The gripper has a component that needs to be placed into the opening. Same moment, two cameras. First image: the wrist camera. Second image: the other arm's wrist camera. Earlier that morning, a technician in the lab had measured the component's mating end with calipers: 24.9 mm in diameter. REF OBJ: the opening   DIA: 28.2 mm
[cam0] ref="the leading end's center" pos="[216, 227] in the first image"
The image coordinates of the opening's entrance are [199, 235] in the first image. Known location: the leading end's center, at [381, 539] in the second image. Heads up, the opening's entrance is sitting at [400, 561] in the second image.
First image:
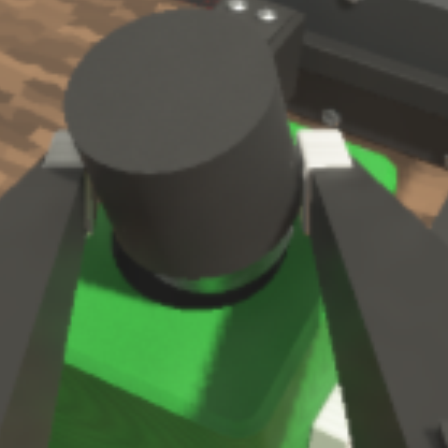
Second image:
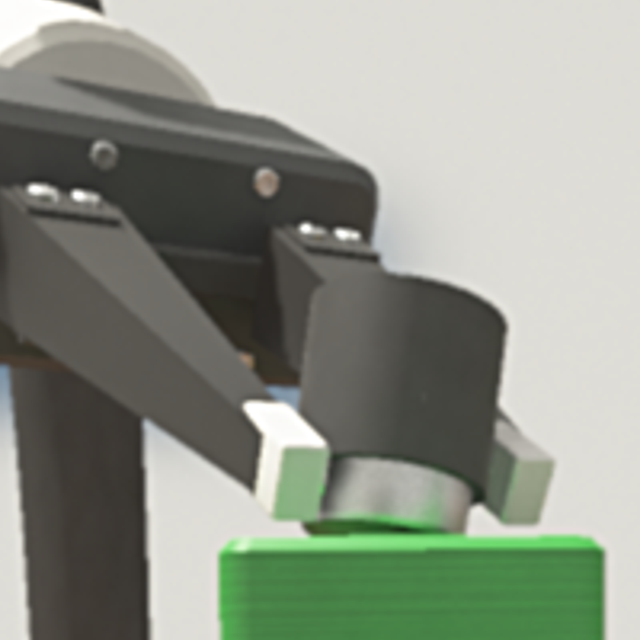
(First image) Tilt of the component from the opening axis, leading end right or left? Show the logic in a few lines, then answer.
Leading end at [216, 227]
30 mm back along its center line: [174, 103]
If it were straight, that would be at [209, 98]
The difference has a component of 35.7 px left
At about 7.27 px/mm, that's 35.7 / 7.27 = 4.9 mm
Its tail end leans asin(4.9 / 30) = 9° that way, so its leading end points right
Answer: Right
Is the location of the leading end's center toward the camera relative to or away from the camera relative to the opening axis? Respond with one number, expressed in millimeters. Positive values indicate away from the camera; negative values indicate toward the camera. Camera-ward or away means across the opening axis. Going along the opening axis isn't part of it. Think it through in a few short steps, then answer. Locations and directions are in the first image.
The first image: leading end at [216, 227], opening at [199, 235]
The second image: leading end at [381, 539], opening at [400, 561]
Let g be the gap along the axis, d the offset away from the first image's camera, and s the offset to the right in the first image
s ≈ 2.7 mm
In the first image it looks 1.0 mm out along the axis: 0.59 g + 0.81 d - 0.01 s = 1.0
In the second image it looks 3.1 mm out along the axis: 0.99 g + 0.1 d + 0.06 s = 3.1
Solving: g = 3.1 mm, d = -1.0 mm
Answer: -1.0
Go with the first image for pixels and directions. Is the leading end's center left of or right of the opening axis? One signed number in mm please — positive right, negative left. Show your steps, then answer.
Leading end at [216, 227], opening at [199, 235]
Gap along the axis ≈ 3.1 mm
Pushed straight in, it lands at [217, 239]
Its miss has a component of 17.0 px right
Scale that way ≈ 6.33 px/mm
Offset = 17.0 / 6.33 = 2.7 mm
Answer: 2.7
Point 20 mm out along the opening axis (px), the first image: [194, 154]
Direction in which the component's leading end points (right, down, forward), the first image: [0.19, 0.64, 0.75]
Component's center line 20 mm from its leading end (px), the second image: [398, 407]
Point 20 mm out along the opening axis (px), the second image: [399, 424]
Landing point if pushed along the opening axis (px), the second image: [381, 560]
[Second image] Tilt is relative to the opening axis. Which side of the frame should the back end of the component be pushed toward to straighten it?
Left
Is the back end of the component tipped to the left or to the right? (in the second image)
right
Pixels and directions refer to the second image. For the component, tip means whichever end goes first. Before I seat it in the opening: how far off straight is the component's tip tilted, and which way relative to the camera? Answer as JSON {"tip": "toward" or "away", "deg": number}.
{"tip": "toward", "deg": 5}
